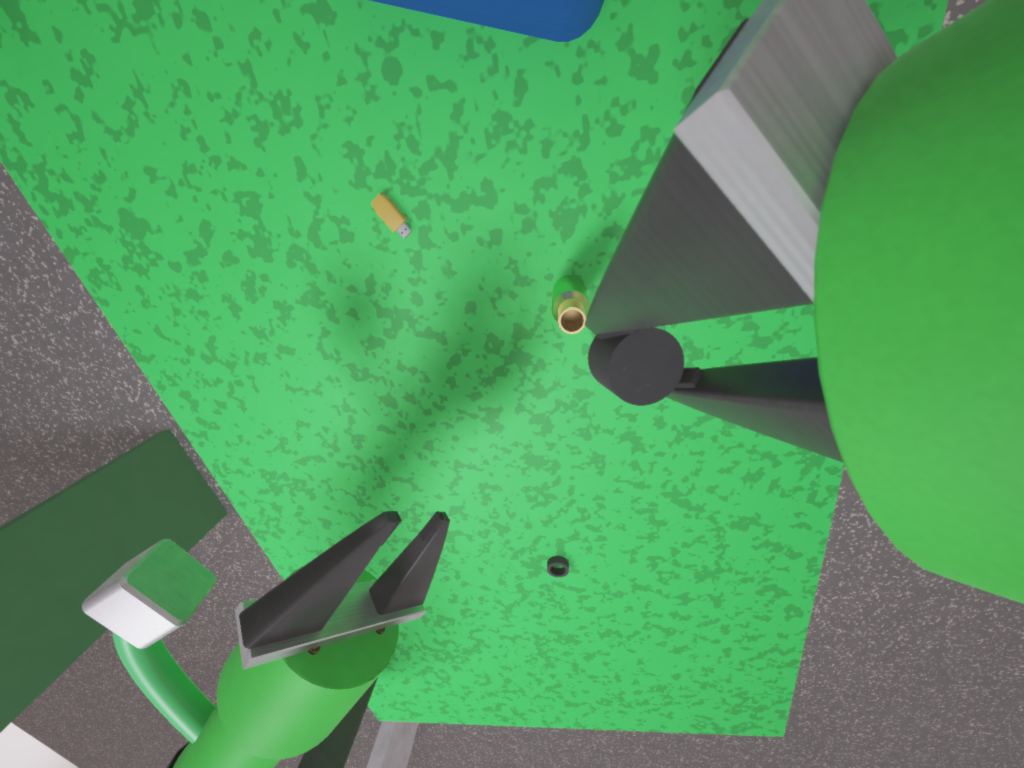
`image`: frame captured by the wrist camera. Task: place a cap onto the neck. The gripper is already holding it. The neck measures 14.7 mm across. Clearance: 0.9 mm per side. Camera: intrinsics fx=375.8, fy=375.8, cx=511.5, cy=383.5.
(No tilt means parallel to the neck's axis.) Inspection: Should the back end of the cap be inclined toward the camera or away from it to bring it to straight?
The back end should be inclined 6° away from the camera.
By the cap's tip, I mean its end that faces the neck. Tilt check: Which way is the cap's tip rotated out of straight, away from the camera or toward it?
The tip is rotated 6° away from the camera.
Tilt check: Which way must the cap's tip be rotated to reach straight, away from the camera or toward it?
The tip must be rotated 6° toward the camera.
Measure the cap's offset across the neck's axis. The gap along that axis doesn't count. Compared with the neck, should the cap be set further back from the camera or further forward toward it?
Further back
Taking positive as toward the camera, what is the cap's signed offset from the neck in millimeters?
+12 mm
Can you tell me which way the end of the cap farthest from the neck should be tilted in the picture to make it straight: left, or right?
Left
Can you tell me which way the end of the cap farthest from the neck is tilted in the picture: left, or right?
Right
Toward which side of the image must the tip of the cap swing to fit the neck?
Right
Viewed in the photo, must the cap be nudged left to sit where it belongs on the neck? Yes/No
Yes
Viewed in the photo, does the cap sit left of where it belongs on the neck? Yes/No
No
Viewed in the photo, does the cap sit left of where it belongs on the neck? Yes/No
No
